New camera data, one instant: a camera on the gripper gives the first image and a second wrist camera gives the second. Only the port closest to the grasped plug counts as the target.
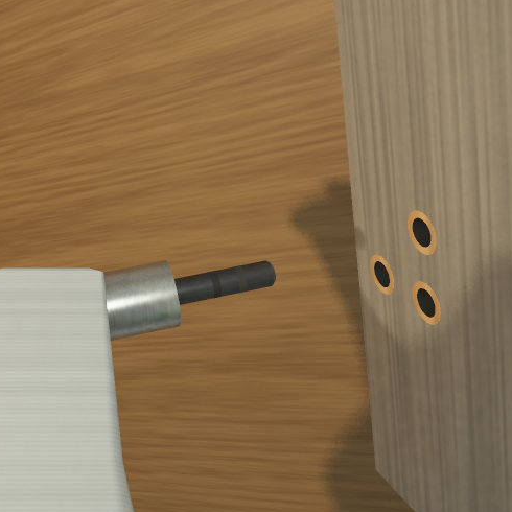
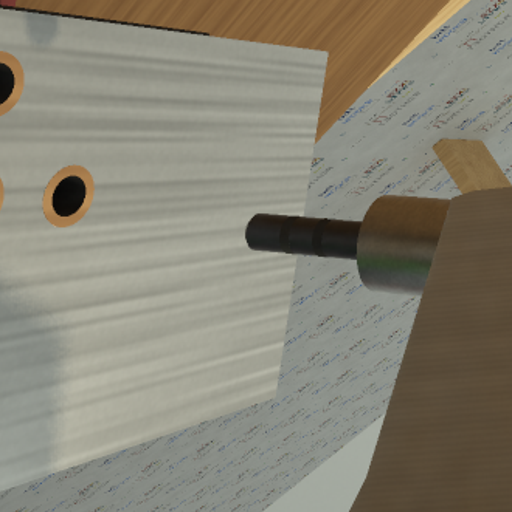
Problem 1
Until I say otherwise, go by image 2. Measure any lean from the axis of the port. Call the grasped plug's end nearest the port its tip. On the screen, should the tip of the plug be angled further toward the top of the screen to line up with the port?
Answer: Yes
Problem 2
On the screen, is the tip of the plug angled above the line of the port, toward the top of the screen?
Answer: No
